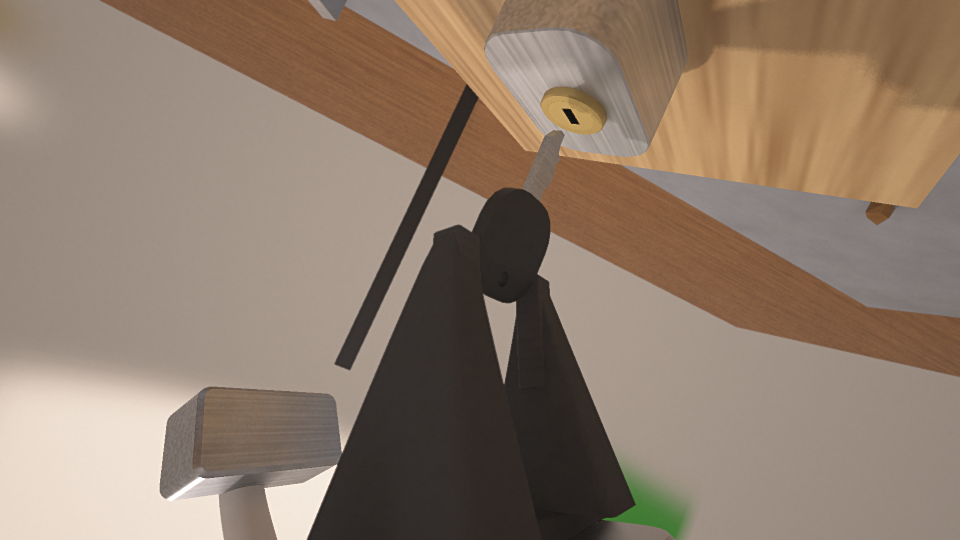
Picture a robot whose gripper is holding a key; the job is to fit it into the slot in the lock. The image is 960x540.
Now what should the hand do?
Move the key 1.1 mm to the right and 3.6 mm away from the viewer. Then guide it straight in.

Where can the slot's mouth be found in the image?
(571, 116)

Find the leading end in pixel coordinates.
(559, 132)

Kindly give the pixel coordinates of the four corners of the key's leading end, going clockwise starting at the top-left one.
(553, 130), (561, 130), (564, 135), (556, 134)

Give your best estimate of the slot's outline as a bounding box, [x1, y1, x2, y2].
[561, 108, 580, 124]

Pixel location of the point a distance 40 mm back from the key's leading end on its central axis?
(498, 276)

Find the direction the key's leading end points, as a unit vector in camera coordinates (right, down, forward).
[0.39, -0.92, 0.06]

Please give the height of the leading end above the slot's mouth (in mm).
6.9 mm

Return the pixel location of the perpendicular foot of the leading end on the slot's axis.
(560, 139)

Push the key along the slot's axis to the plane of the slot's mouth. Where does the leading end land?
(570, 108)
